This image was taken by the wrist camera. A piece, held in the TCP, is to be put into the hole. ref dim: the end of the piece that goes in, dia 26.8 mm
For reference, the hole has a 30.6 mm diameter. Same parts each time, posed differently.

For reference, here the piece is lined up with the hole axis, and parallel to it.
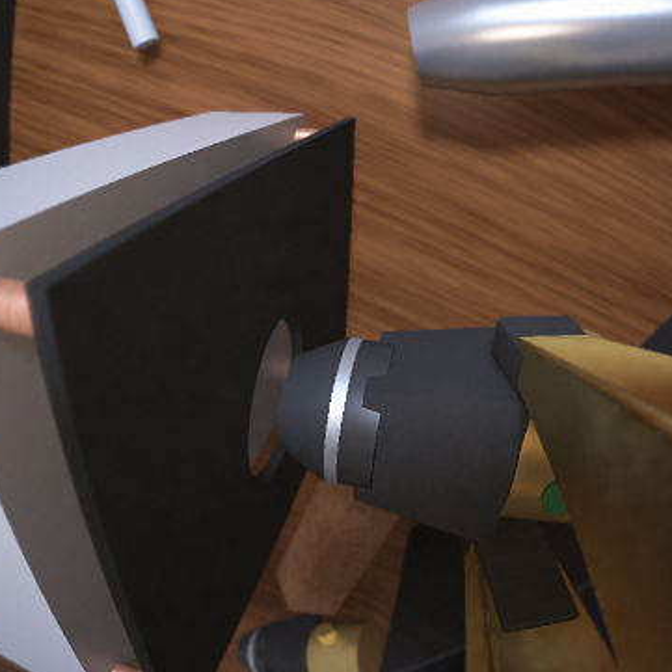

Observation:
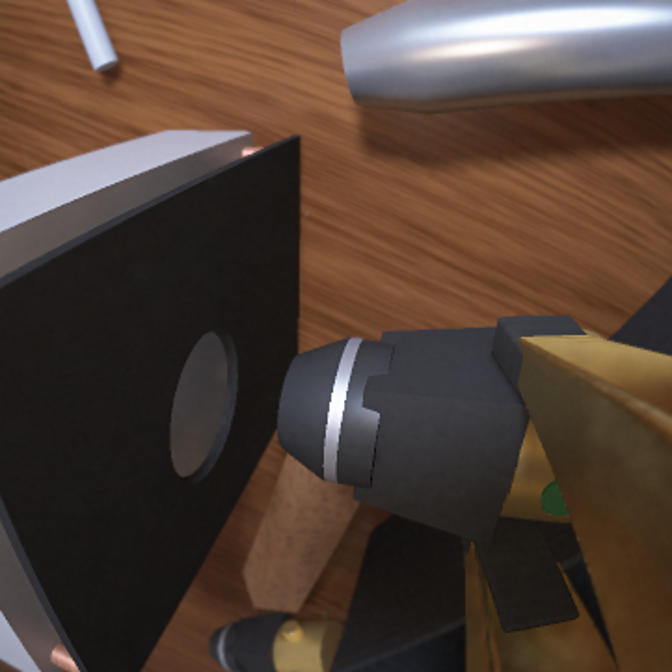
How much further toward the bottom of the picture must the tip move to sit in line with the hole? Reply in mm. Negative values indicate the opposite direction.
4.2
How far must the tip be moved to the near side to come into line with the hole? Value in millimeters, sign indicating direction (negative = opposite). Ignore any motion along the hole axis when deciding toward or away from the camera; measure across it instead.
-3.9
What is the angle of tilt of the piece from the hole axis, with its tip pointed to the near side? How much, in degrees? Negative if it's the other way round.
0
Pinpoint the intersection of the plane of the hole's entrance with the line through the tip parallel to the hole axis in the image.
(204, 384)

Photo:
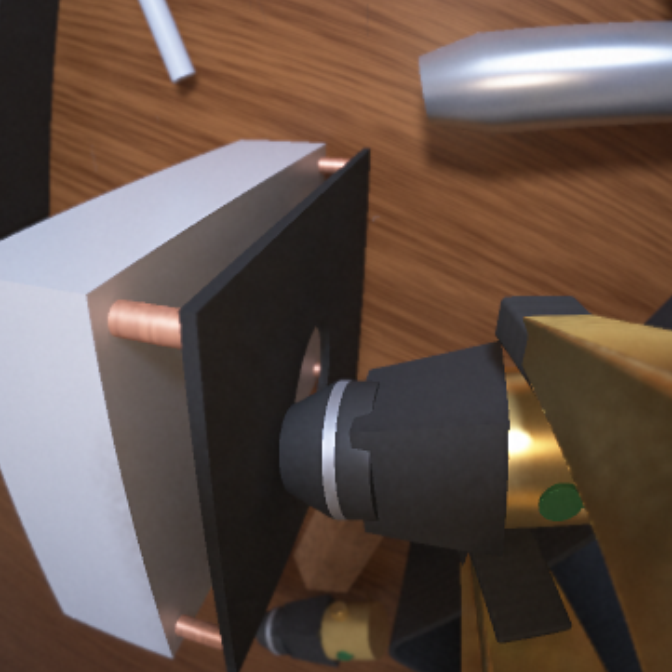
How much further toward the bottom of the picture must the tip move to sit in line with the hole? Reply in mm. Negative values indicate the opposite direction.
-12.8
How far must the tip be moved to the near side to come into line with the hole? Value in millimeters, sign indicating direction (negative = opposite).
-16.4
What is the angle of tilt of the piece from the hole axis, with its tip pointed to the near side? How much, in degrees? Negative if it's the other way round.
-7
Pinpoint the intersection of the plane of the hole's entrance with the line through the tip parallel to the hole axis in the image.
(285, 447)

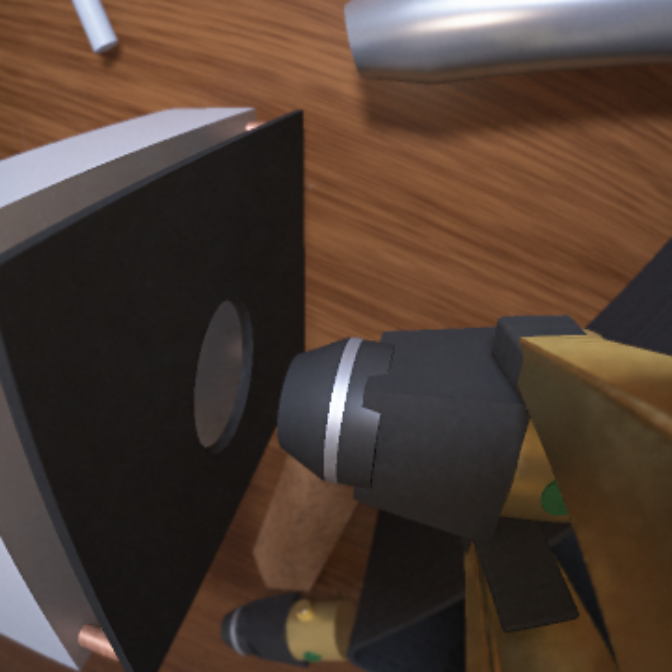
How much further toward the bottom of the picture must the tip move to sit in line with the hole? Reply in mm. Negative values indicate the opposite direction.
-3.1
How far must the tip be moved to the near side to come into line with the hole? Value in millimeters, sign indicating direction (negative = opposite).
-4.8
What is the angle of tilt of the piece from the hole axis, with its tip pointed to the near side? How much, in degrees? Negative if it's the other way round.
-1
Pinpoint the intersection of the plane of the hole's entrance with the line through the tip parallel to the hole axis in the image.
(216, 389)
